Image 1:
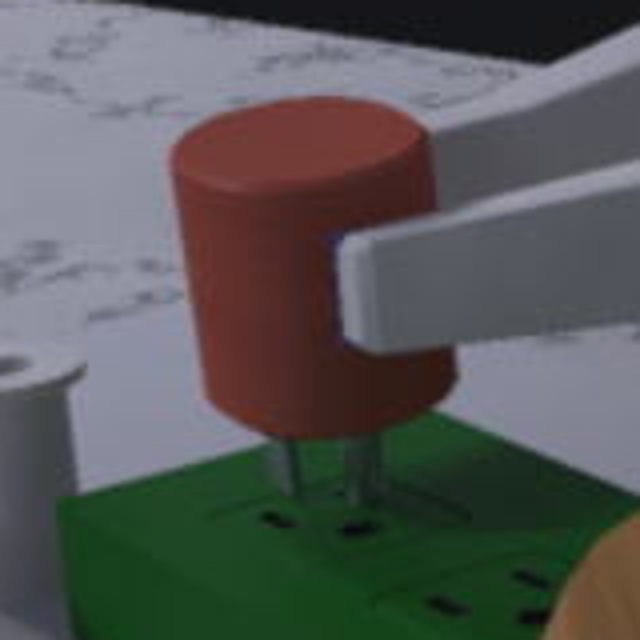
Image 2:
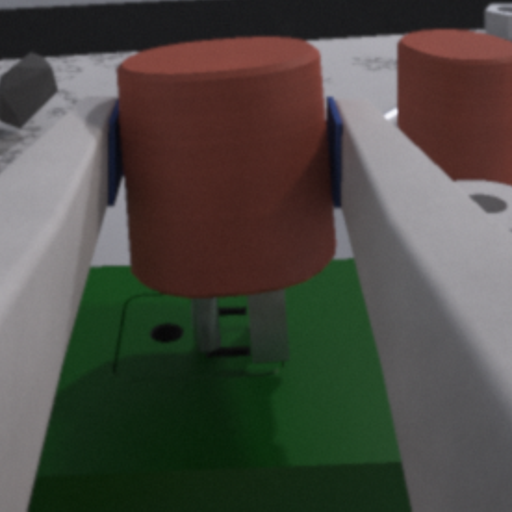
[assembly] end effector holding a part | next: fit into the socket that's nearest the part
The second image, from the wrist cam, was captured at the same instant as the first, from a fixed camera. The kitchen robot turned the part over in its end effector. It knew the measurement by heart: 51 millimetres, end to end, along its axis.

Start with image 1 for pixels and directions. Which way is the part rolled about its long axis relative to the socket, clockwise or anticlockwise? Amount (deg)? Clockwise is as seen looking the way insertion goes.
1.7° clockwise
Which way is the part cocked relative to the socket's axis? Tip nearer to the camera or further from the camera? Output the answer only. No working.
Further
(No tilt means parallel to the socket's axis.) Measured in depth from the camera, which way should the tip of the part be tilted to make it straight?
Toward the camera
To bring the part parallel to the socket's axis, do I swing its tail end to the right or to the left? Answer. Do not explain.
Right
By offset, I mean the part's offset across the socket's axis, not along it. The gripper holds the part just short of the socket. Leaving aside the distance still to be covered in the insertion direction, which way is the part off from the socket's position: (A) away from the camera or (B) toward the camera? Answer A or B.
A
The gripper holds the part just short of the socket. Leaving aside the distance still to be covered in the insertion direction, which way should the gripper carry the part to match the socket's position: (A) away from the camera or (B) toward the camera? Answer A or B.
B
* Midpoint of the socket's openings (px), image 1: [338, 518]
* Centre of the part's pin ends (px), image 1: [346, 489]
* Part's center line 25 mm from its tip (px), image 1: [323, 320]
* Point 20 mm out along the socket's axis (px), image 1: [323, 376]
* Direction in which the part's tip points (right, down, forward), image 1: [0.09, 0.91, 0.40]
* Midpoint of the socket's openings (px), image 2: [199, 331]
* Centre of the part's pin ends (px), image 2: [240, 344]
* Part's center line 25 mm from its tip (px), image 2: [229, 200]
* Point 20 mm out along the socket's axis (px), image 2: [198, 223]
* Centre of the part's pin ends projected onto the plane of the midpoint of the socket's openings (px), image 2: [240, 348]
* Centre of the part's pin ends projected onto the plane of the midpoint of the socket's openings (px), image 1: [347, 494]
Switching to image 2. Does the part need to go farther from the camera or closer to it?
Farther from the camera, by 5.5 mm.
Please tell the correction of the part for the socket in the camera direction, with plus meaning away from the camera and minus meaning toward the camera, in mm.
+5.5 mm
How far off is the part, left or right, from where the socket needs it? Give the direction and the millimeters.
7.5 mm right
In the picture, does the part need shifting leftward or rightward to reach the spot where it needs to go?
It needs shifting leftward.
